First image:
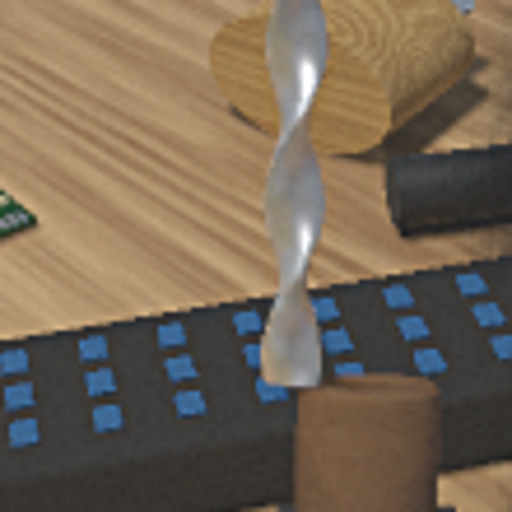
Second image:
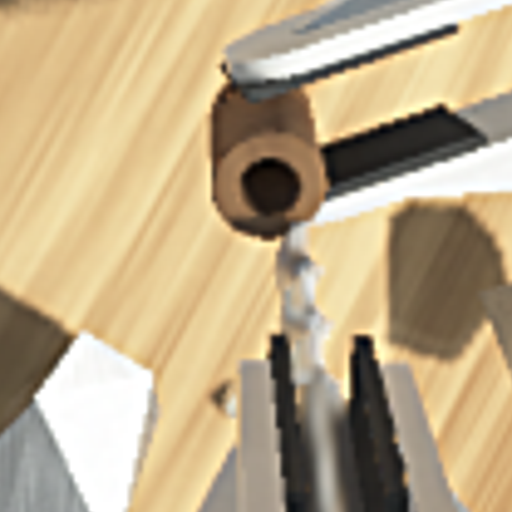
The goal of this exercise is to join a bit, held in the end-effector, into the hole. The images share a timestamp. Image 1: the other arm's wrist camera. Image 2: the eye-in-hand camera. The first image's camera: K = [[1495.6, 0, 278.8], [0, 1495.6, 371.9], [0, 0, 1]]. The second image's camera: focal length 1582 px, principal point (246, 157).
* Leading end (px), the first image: (290, 383)
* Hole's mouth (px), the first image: (368, 384)
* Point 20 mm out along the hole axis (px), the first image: (374, 134)
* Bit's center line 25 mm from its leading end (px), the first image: (296, 66)
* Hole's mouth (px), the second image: (268, 187)
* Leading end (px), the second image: (295, 242)
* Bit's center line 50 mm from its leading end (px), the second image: (328, 506)
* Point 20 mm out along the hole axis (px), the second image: (277, 266)
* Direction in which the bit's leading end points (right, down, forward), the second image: [-0.02, -0.32, 0.95]
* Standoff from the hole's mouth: 0.2 mm
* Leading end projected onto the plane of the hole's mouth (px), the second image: (295, 241)
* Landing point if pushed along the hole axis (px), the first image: (290, 385)
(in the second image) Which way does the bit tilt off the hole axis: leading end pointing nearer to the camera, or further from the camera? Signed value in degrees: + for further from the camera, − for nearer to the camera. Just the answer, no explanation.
0.2
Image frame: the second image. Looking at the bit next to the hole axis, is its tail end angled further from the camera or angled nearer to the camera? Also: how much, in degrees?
Nearer, 0.2°
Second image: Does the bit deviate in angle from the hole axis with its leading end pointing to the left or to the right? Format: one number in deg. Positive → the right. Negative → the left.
0.3
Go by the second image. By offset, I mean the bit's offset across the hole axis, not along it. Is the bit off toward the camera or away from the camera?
away from the camera
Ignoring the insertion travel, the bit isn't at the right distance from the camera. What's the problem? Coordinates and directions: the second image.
It's too far from the camera.
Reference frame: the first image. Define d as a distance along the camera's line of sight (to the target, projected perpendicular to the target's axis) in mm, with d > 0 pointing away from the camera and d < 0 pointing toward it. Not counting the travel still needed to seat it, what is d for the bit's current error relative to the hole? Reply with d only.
-1.4
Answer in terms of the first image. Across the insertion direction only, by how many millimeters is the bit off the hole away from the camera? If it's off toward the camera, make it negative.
-1.4 mm
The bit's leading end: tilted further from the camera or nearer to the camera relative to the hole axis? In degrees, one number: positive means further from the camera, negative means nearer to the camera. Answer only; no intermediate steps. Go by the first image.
-0.3
